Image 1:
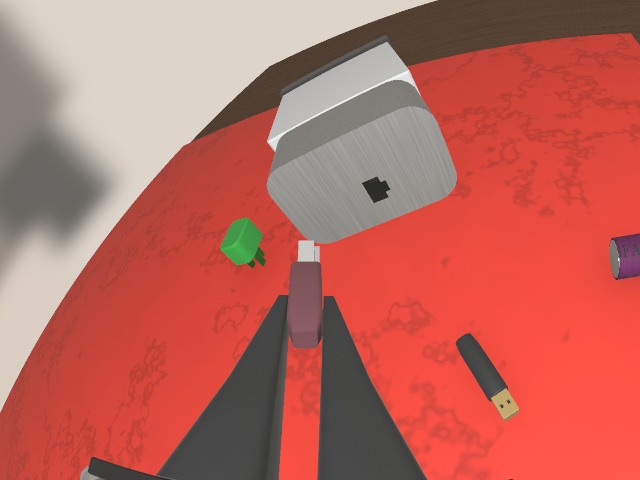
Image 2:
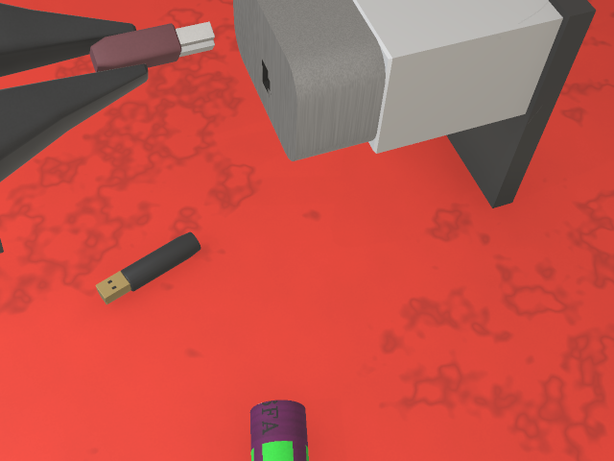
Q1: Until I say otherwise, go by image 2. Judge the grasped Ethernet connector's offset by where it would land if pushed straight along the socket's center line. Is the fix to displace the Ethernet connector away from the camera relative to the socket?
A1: No
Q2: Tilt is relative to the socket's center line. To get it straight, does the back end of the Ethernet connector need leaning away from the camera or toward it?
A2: Away from the camera
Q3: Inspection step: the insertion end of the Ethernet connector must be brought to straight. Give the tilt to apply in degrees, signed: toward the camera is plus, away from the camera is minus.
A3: 7.6°
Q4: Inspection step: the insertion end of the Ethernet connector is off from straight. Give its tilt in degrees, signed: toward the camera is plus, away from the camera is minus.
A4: -7.6°
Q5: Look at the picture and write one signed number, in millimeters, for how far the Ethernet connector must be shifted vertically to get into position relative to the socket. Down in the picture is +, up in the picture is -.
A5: +20.3 mm
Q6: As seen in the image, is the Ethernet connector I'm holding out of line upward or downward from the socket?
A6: upward
